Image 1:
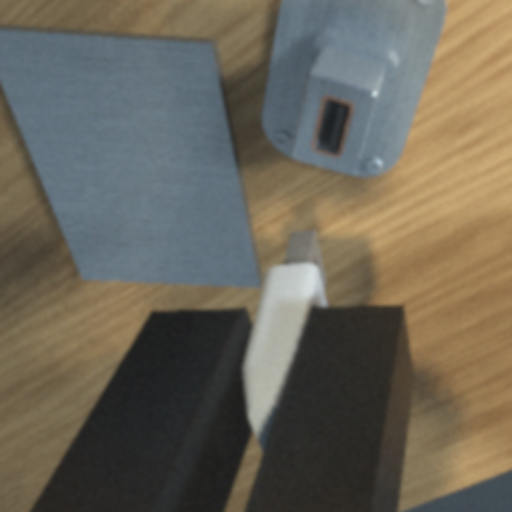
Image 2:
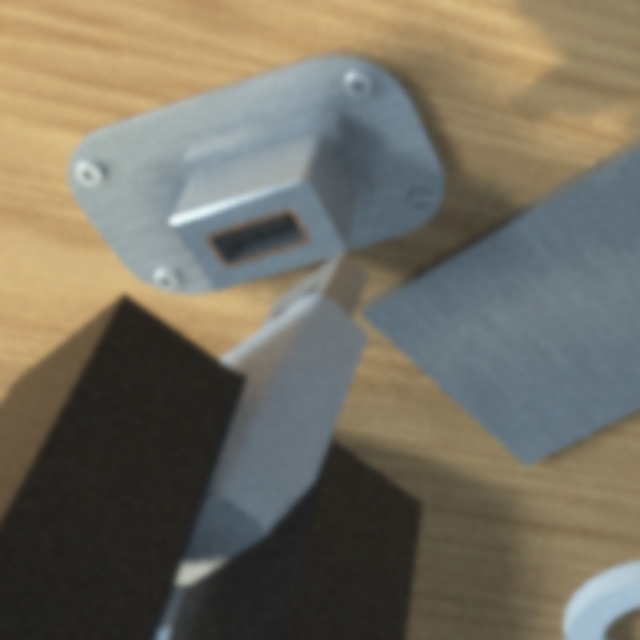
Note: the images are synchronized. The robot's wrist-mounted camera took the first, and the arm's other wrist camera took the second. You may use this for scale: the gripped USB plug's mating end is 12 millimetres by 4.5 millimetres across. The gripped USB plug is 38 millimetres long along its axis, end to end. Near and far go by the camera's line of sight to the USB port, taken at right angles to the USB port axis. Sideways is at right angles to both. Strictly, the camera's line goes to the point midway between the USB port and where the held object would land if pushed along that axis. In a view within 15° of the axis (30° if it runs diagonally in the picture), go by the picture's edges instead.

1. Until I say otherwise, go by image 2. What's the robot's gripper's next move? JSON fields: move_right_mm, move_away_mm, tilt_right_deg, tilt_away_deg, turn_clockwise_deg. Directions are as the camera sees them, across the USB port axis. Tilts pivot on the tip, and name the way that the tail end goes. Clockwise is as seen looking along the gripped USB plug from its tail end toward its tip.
{"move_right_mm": -9.4, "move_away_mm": 12.1, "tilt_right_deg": 7, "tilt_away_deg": 3, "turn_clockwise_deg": 21}

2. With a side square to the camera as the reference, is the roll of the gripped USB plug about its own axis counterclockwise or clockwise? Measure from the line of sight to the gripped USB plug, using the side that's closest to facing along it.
Clockwise

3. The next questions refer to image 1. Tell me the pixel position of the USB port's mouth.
(332, 127)

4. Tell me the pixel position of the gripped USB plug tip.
(308, 255)

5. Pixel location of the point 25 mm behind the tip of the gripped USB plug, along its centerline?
(290, 359)

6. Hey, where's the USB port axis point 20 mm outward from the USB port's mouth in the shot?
(308, 185)

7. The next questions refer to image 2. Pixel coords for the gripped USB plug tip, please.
(322, 288)

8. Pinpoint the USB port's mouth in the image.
(258, 238)

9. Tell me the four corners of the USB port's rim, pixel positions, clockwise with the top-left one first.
(209, 238), (290, 212), (307, 239), (227, 264)

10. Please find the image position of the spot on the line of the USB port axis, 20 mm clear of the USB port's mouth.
(223, 334)

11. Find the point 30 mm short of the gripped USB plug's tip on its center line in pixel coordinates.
(234, 470)

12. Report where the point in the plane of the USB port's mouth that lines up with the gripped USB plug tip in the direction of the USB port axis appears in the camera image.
(347, 189)

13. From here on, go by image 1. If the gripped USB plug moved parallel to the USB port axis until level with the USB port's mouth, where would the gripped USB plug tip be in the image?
(332, 189)

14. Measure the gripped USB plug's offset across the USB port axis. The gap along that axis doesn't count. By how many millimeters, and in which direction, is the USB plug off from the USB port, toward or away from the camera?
14.7 mm away from the camera
